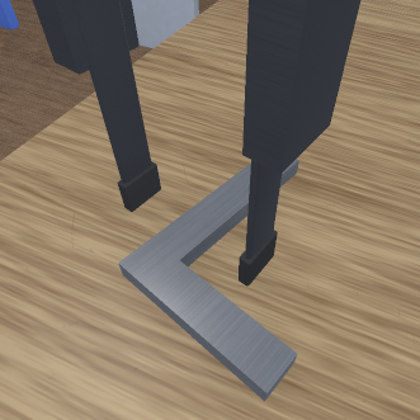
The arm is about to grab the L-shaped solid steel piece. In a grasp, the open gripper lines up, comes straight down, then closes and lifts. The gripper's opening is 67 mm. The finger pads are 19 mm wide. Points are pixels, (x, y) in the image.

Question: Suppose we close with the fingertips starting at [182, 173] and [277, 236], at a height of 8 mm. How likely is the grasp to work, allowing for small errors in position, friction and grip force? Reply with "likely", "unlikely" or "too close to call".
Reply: too close to call
